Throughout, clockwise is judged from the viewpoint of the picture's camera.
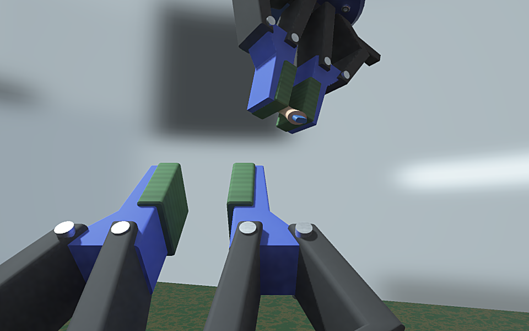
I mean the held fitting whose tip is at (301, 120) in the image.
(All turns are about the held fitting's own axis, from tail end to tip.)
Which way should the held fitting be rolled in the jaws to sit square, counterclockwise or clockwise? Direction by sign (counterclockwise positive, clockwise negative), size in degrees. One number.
-20.4
